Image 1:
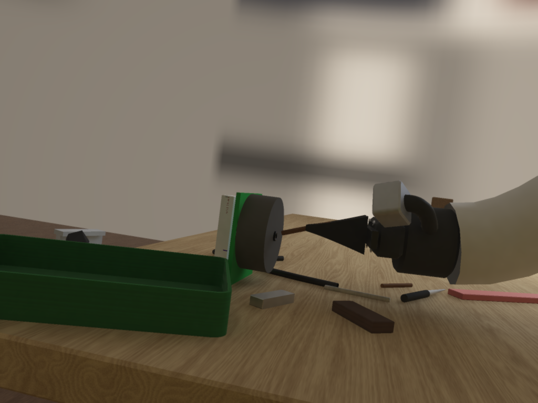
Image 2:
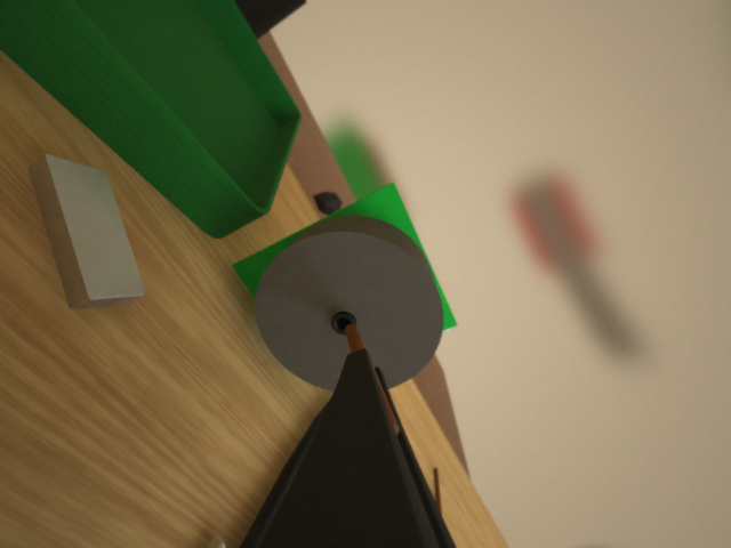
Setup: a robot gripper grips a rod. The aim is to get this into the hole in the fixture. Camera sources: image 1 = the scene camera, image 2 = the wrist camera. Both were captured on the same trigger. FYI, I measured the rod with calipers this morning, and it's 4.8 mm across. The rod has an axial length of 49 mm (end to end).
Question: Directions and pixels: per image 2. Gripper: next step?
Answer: Tilt the rod's rear end 14.0° to the left and 13.3° away from the viewer, pivoting on its tip. Shift the rod 3.2 mm to the left and 2.2 mm away from the viewer. Then push it straight in.
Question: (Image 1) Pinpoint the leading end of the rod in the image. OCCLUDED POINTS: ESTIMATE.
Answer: (281, 233)
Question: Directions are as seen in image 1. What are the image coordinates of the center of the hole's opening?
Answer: (276, 236)
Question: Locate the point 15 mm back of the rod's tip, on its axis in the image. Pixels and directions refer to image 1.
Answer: (296, 230)
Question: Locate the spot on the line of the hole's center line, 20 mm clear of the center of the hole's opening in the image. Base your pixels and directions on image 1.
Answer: (296, 239)
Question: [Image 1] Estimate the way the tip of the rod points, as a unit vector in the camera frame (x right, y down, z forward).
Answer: [-0.95, 0.20, 0.25]
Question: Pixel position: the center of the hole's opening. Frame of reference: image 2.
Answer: (343, 325)
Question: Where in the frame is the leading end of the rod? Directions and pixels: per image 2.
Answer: (350, 329)
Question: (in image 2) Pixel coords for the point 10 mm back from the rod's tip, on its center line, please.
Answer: (355, 342)
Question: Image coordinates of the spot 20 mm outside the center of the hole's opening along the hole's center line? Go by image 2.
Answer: (333, 359)
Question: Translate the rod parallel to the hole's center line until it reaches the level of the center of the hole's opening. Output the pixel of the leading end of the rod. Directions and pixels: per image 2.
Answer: (352, 322)
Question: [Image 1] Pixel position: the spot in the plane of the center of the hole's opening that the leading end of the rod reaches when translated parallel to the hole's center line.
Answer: (276, 232)
